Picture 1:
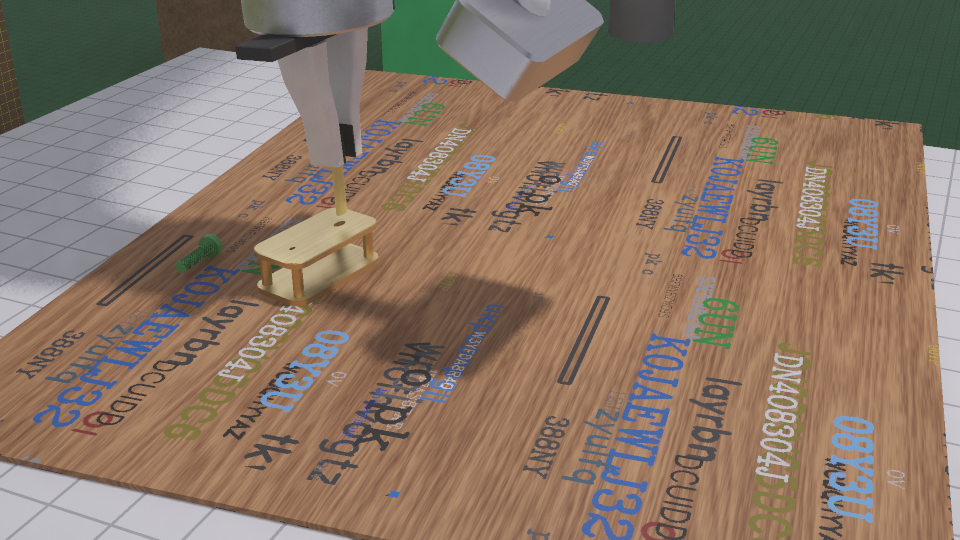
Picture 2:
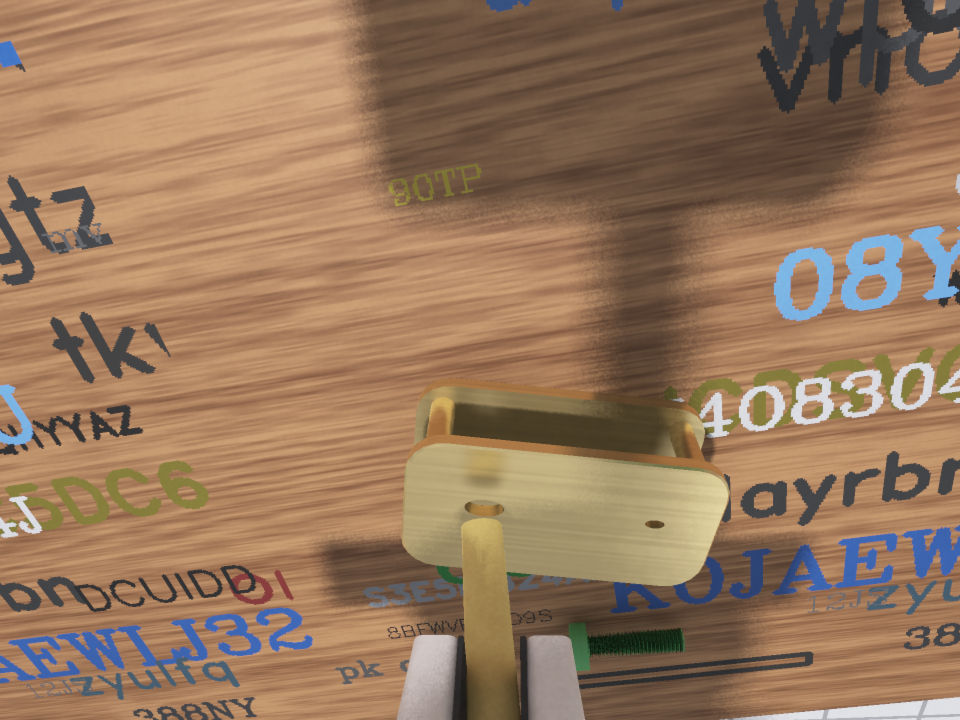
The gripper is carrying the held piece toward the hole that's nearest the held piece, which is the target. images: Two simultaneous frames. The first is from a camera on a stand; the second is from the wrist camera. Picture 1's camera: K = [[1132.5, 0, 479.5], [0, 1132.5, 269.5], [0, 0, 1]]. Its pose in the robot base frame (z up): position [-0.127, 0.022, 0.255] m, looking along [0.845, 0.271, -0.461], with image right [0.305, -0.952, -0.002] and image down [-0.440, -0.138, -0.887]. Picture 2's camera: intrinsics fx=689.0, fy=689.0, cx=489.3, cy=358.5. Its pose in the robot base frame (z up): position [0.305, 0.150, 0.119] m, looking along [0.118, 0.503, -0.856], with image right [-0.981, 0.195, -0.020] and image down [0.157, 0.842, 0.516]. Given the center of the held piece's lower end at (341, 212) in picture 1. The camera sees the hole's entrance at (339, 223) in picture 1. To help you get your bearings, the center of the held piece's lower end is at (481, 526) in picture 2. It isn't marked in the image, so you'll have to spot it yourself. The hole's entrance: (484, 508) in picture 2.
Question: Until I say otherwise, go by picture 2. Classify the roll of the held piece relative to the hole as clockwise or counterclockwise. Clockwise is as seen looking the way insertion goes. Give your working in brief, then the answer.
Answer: Across its tip, its midline runs from (461, 527) to (501, 525)
Matched to the hole, that would run from (461, 525) to (501, 527)
So it's rolled about 8° counterclockwise
Answer: counterclockwise

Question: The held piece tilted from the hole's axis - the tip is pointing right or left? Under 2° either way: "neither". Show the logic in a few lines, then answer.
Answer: Tip at (481, 526)
30 mm back along its center line: (491, 675)
If it were straight, that would be at (475, 677)
The difference has a component of 15.8 px right
At about 6.97 px/mm, that's 15.8 / 6.97 = 2.3 mm
Its back end leans asin(2.3 / 30) = 4° that way, so its tip points left
Answer: left

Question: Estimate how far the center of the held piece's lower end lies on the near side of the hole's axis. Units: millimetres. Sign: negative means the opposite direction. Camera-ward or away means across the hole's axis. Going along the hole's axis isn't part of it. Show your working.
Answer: Picture 2: tip at (481, 526), hole at (484, 508)
Picture 1: tip at (341, 212), hole at (339, 223)
Let g be the gap along the axis, d the offset away from picture 2's camera, and s the offset to the right in picture 2
s ≈ -0.3 mm
In picture 2 it looks 3.2 mm out along the axis: 0.69 g + 0.73 d = 3.2
In picture 1 it looks 1.4 mm across the axis (right is positive): -0.78 d - 0.63 s = 1.4
Solving: g = 6.3 mm, d = -1.6 mm
Answer: 1.6

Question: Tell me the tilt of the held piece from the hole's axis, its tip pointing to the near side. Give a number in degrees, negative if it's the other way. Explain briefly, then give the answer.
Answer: Tip at (481, 526)
30 mm back along its center line: (491, 675)
If it were straight, that would be at (475, 677)
The difference has a component of 2.3 px to the near side
At about 4.31 px/mm, that's 2.3 / 4.31 = 0.5 mm
Its back end leans asin(0.5 / 30) = 1° that way, so its tip points to the far side
Answer: -1

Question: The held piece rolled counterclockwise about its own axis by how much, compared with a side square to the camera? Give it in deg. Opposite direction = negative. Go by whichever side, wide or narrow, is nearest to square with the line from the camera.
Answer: -1
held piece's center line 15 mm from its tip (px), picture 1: (338, 184)
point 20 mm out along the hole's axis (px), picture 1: (337, 185)
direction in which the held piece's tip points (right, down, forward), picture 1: [0.03, 0.85, 0.53]
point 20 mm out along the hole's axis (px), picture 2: (480, 593)
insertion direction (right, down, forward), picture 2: [0.02, -0.52, 0.86]
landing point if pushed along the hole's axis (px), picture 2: (482, 502)
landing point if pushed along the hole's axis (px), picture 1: (342, 224)
